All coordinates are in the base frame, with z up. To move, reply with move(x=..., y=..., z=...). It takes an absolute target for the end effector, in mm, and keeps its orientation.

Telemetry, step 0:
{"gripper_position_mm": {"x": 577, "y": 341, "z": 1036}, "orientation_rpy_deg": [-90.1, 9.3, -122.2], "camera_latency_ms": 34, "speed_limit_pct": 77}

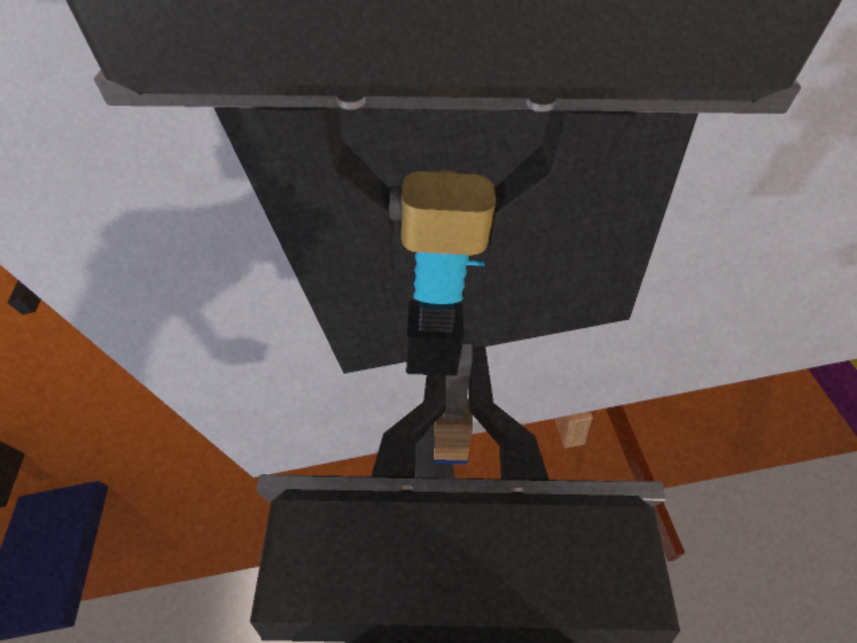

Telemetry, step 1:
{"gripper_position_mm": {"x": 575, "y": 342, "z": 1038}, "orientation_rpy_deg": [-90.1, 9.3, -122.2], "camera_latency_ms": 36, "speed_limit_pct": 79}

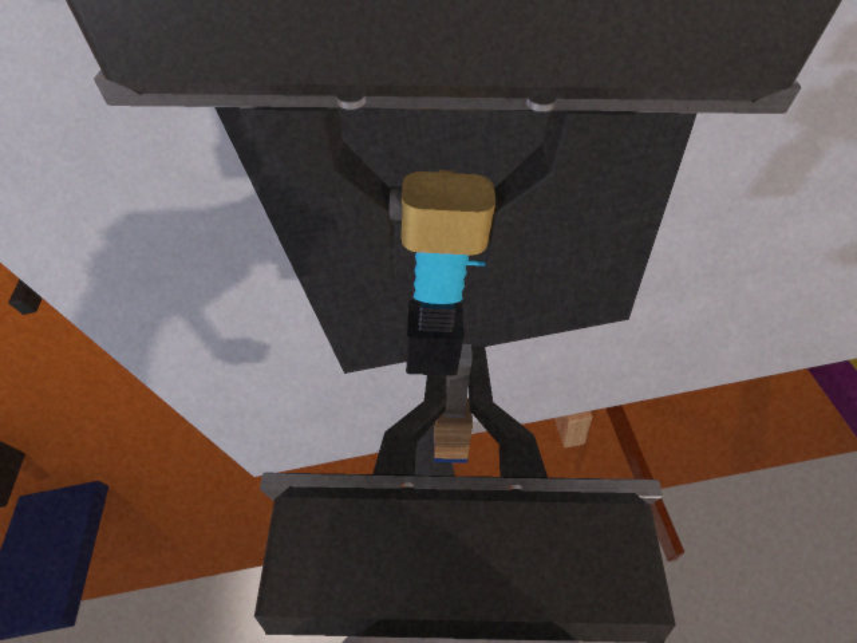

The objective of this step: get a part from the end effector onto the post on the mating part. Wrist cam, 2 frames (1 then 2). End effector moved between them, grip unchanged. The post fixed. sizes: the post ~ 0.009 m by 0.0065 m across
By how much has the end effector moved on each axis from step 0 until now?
{"x": -2, "y": 1, "z": 2}
